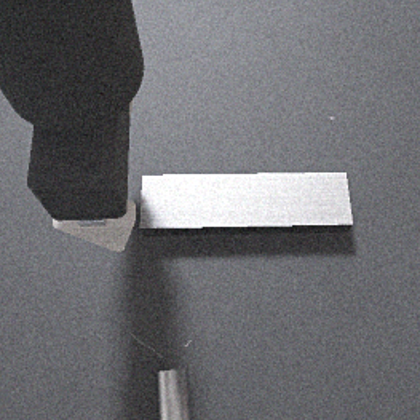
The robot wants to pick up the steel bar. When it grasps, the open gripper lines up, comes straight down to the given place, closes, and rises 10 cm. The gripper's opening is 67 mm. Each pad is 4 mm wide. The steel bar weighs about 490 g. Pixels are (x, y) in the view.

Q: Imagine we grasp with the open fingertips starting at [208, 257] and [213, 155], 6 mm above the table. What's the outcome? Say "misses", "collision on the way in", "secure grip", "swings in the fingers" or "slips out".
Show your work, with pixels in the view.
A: Way in: clear.
The fingers overlap it by 9 mm from their tips.
Width at the pads: 33 mm
Once gripped, the pads press on it head-on.
Weight: about 490 g
Center of mass: [244, 204], 21 mm horizontally from the middle of where it's gripped
The pads can hold that.
Answer: secure grip
